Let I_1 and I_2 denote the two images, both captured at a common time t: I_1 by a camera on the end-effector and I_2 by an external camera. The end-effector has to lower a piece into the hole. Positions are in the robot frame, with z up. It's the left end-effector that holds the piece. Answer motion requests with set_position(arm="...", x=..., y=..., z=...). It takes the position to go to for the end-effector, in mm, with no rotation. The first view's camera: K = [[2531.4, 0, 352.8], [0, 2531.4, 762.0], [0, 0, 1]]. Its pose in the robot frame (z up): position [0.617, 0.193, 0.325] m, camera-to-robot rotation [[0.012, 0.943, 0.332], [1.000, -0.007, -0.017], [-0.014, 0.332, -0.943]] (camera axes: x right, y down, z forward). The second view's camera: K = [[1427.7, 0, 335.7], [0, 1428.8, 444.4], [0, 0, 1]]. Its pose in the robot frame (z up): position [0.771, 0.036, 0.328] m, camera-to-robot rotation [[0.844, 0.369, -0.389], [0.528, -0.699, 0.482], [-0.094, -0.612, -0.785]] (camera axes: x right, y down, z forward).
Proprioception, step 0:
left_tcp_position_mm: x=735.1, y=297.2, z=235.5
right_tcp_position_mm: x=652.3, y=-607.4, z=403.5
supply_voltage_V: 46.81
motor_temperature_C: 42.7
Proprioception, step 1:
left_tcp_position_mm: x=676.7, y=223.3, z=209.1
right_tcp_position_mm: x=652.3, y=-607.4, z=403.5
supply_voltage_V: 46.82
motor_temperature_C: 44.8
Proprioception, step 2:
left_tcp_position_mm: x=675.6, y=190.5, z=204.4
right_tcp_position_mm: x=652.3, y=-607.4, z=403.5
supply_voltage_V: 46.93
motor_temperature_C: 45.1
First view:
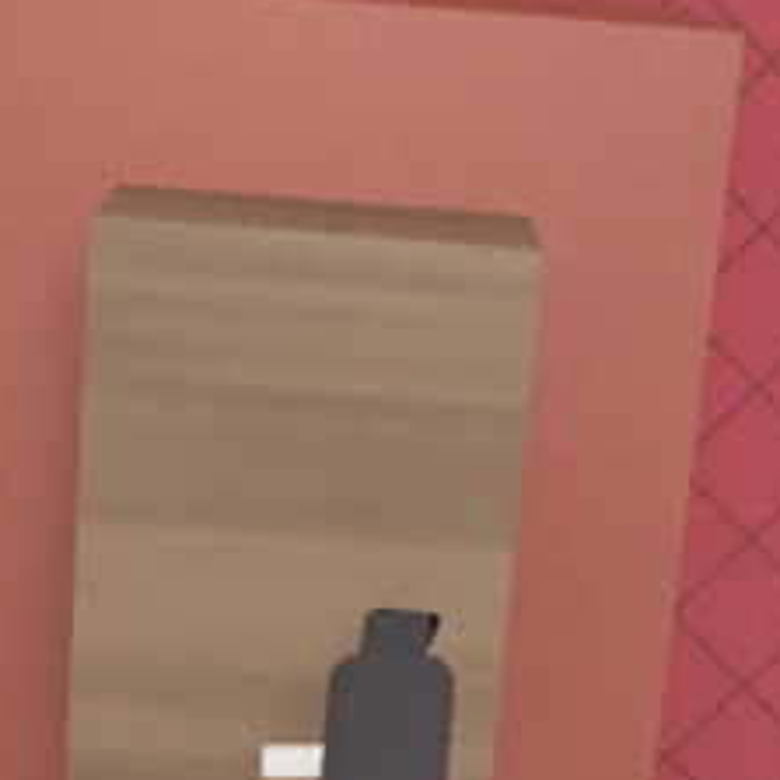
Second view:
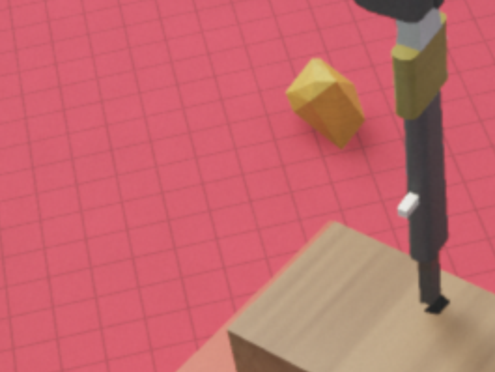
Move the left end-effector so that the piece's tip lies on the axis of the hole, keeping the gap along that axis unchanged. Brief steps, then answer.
Now at x=675.6, y=190.5, z=204.4
Move by x=1.0, y=0.6, z=0.0
x: 675.6 + 1.0 = 676.6
y: 190.5 + 0.6 = 191.1
z: 204.4 + 0.0 = 204.4
Final answer: set_position(arm="left", x=676.6, y=191.1, z=204.4)

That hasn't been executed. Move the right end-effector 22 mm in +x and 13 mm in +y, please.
set_position(arm="right", x=674.3, y=-594.4, z=403.5)
